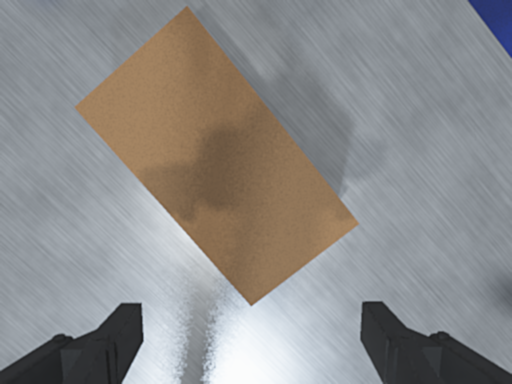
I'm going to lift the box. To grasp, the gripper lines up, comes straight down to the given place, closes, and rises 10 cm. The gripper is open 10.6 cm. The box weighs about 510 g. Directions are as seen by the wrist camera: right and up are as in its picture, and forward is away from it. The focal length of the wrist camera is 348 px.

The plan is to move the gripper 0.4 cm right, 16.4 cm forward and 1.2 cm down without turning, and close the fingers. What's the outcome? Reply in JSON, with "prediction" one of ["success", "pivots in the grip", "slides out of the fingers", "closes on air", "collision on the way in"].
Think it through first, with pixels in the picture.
Open fingertips: [203, 270] and [313, 269]
Their height above the table: 4.5 cm
Way in: clear.
The fingers overlap it by 3.4 cm from their tips.
They meet a corner or a slope.
That's too steep for friction to hold.
Answer: {"prediction": "slides out of the fingers"}

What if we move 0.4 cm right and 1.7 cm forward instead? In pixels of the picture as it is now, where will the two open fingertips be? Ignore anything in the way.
[160, 309] and [358, 308]

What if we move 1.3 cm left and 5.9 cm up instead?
[116, 199] and [334, 199]
